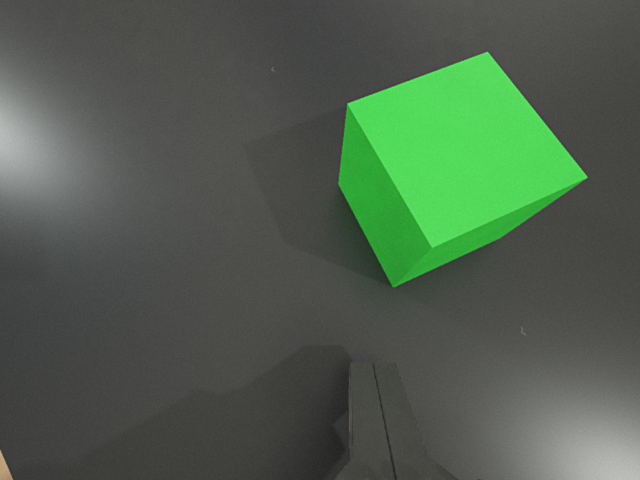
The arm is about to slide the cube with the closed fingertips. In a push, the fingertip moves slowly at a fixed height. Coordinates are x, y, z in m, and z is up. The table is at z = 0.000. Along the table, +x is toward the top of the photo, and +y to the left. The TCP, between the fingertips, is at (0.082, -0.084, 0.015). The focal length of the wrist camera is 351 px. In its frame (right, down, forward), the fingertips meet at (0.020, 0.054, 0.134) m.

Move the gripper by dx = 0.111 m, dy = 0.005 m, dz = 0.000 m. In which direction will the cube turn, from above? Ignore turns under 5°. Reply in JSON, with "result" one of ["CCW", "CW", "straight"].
{"result": "CW"}
